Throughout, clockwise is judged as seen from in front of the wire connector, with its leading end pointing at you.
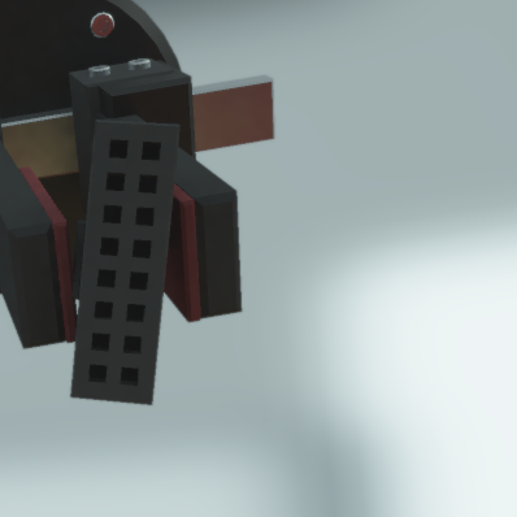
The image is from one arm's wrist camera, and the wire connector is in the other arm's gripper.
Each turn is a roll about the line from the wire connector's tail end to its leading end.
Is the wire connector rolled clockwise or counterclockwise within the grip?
Clockwise
